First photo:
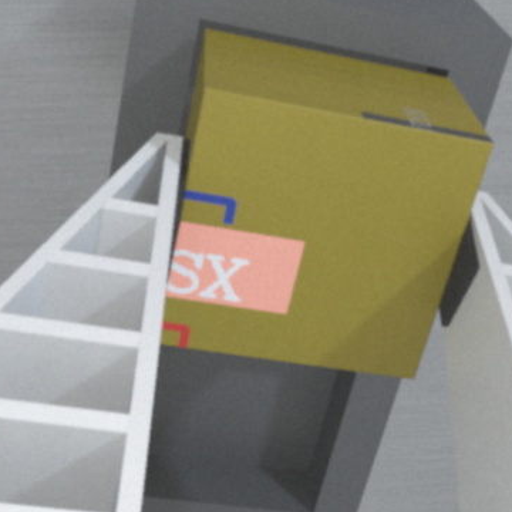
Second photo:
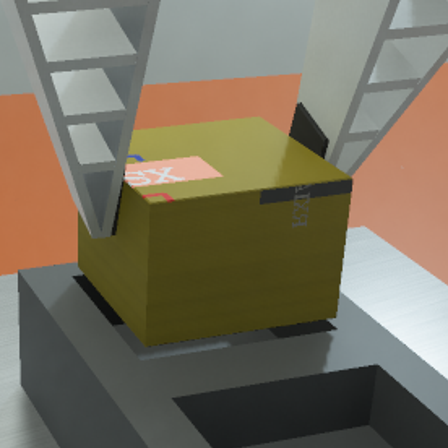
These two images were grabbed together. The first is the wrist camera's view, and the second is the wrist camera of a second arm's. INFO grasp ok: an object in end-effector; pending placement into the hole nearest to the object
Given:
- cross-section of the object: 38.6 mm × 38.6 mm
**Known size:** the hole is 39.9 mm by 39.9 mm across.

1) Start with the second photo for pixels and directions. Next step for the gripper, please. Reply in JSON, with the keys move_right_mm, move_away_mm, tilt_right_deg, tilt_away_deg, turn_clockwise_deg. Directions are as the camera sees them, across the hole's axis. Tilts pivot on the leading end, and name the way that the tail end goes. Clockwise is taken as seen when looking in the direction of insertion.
{"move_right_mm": -0.4, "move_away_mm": -0.1, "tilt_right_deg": 0, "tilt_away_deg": 0, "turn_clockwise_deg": 0}
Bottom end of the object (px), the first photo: [302, 167]
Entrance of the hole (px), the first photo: [299, 161]
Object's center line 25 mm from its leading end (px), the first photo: [317, 239]
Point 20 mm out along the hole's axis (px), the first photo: [309, 216]
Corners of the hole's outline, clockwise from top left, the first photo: [199, 18], [449, 70], [384, 283], [157, 247]
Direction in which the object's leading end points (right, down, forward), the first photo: [-0.10, -0.46, 0.88]
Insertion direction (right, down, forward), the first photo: [-0.10, -0.46, 0.88]
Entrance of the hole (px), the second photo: [199, 301]
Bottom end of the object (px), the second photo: [201, 292]
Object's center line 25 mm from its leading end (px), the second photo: [208, 168]
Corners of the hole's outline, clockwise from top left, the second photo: [71, 276], [249, 251], [338, 329], [140, 360]
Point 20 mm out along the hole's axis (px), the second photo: [204, 205]
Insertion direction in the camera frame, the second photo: [0.01, 0.84, 0.54]
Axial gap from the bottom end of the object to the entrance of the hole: 2 mm
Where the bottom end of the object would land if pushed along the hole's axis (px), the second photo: [201, 301]
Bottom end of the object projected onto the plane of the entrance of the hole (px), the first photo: [301, 162]
